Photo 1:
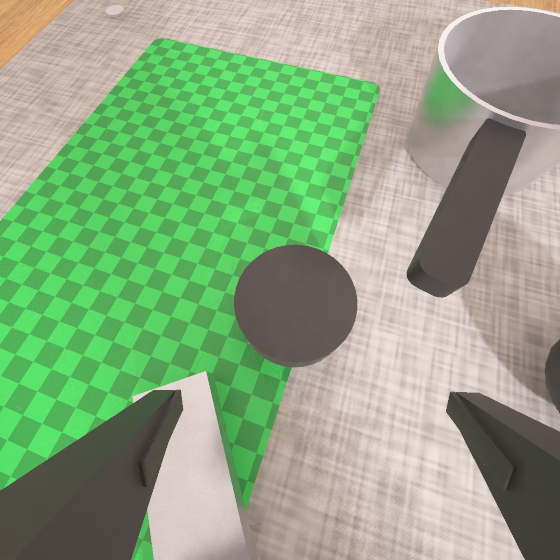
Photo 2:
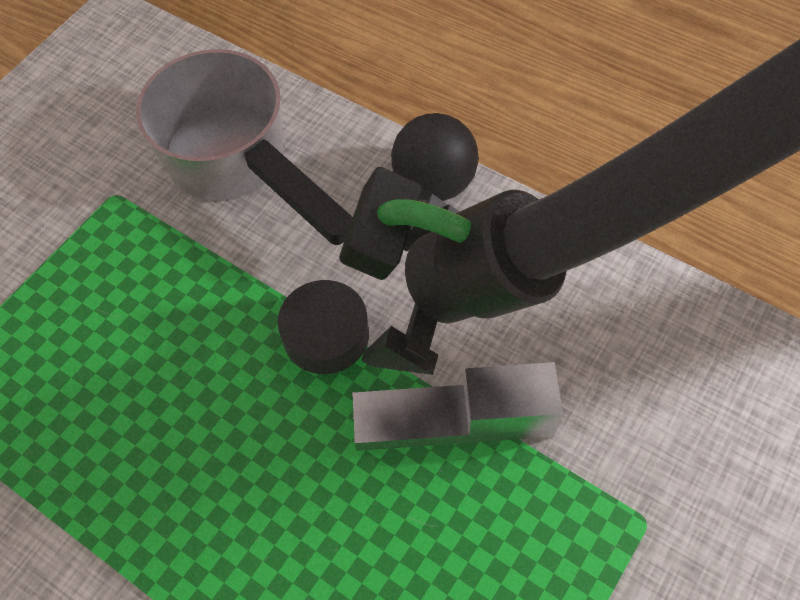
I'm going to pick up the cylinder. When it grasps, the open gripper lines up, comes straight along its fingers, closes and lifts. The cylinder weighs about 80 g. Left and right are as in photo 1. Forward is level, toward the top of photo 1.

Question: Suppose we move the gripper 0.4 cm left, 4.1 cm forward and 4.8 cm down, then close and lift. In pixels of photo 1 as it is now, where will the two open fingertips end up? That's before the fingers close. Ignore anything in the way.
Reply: (215, 315) and (373, 315)

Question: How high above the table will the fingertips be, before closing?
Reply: 2.5 cm

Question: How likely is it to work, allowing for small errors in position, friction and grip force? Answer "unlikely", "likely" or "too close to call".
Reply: too close to call

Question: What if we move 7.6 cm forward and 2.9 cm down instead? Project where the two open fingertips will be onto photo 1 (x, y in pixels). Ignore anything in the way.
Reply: (220, 238) and (382, 238)

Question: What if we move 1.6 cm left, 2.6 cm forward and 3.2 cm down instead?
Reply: (178, 337) and (361, 338)
